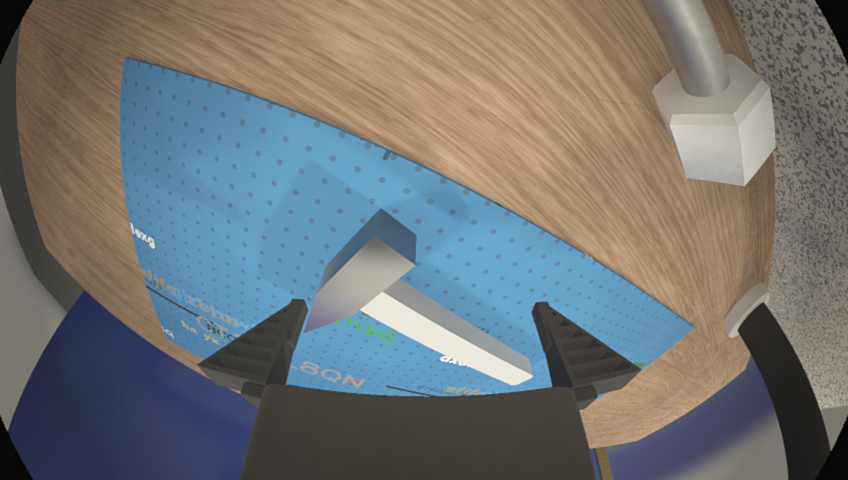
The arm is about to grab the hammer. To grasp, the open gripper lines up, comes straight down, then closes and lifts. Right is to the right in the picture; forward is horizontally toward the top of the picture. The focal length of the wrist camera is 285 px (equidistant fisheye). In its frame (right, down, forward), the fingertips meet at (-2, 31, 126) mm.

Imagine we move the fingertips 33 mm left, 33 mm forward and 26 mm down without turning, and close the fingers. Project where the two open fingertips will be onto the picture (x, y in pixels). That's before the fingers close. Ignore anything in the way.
(251, 217) and (466, 218)

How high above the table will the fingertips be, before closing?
3 mm

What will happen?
It slips out as the fingers close.

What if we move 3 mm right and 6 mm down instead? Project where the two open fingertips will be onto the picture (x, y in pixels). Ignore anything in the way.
(316, 295) and (535, 297)
